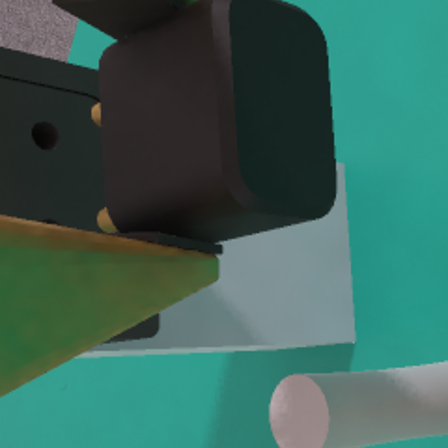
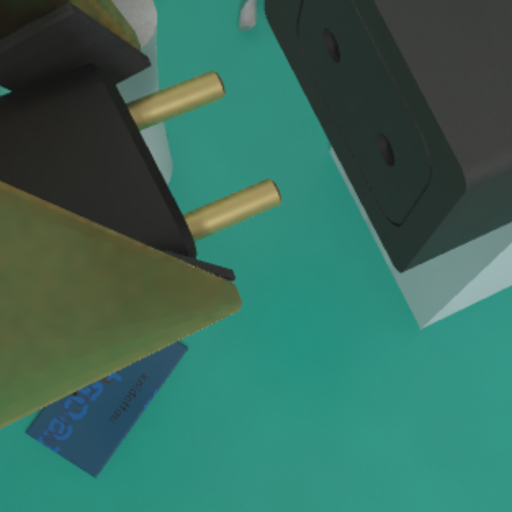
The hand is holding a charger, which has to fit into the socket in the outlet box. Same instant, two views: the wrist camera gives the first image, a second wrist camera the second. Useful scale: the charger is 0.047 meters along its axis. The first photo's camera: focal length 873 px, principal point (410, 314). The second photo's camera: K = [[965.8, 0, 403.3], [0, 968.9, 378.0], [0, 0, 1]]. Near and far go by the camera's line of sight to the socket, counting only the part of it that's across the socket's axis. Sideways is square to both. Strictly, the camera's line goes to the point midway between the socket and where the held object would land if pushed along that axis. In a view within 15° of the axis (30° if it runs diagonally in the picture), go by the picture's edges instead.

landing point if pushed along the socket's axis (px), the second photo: (356, 93)
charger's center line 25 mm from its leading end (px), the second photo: (95, 199)
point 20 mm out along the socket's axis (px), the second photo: (245, 142)
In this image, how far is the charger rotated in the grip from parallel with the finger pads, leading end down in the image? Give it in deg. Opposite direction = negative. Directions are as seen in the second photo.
-5.6
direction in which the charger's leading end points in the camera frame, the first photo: [-0.78, 0.10, 0.62]
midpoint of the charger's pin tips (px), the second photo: (248, 136)
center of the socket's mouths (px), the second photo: (358, 97)
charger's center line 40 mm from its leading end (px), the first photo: (252, 114)
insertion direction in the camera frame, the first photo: [-0.78, 0.09, 0.62]
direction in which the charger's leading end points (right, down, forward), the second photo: [0.86, -0.43, 0.27]
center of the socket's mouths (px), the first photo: (48, 184)
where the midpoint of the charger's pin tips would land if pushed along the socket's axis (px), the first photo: (48, 187)
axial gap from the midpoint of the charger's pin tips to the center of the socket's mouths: 19.1 mm
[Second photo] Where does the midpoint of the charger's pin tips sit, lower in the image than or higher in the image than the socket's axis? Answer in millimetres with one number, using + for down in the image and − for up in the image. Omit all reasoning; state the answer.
-0.6
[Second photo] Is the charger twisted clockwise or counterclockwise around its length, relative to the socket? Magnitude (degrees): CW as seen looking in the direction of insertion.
0.0°
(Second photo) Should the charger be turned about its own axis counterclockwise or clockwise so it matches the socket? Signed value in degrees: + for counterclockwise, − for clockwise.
0.0
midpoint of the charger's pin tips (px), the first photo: (103, 168)
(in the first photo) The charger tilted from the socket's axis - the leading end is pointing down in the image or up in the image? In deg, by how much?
down, 0.4°
